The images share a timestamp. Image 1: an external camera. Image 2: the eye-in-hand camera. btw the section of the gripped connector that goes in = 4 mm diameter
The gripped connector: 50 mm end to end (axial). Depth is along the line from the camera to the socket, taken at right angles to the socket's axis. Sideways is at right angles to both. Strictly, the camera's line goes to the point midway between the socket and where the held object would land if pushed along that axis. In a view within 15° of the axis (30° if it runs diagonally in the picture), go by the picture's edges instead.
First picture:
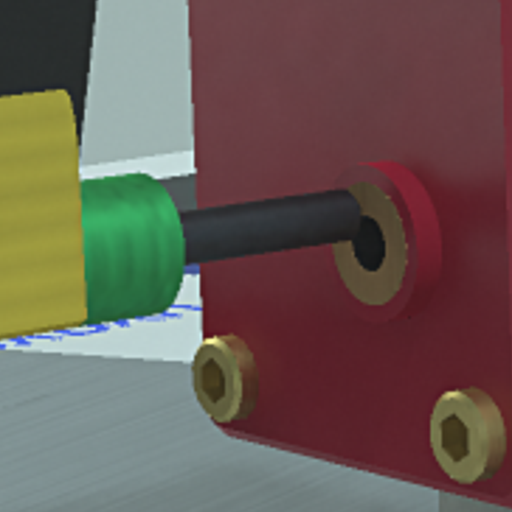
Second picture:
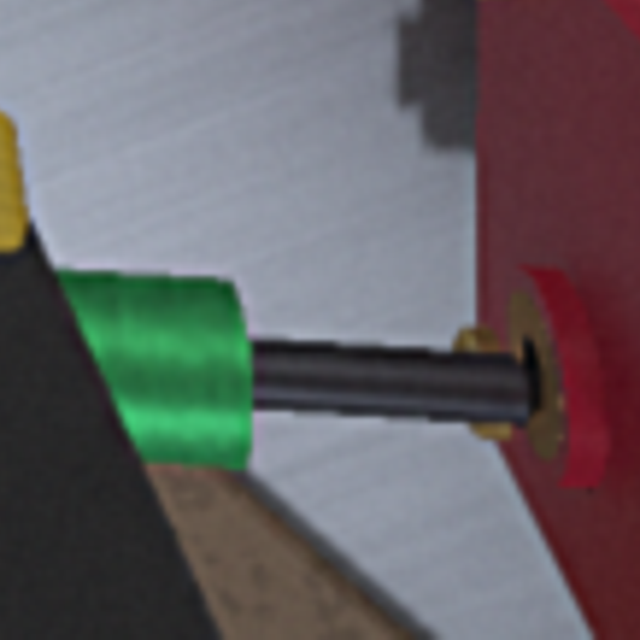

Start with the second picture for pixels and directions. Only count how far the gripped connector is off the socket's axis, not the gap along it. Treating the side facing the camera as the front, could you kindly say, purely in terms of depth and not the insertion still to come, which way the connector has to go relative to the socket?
Toward the back

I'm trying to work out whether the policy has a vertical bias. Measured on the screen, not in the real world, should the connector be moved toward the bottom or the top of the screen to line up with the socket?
Top

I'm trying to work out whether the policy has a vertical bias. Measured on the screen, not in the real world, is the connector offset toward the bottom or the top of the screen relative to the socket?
Bottom

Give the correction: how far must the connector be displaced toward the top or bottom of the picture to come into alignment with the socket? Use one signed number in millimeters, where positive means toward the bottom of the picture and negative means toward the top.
-1 mm
